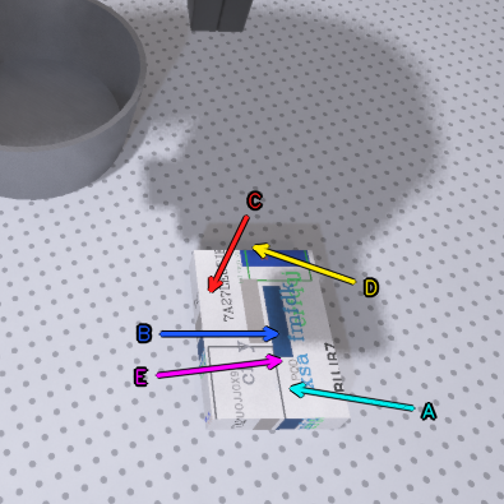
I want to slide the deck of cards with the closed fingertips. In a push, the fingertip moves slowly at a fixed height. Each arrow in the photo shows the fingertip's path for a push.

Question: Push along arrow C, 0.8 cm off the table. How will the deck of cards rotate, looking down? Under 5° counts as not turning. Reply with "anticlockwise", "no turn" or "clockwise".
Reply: anticlockwise
